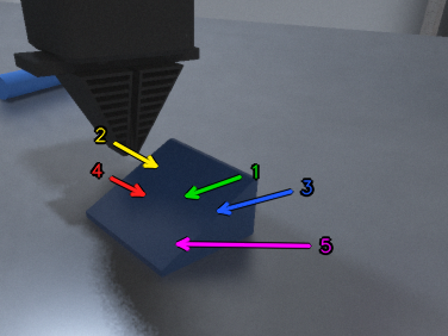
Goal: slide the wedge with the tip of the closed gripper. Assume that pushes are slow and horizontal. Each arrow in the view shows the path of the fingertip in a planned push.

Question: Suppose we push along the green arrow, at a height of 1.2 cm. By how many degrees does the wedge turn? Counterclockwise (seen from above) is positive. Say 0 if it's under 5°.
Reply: 0
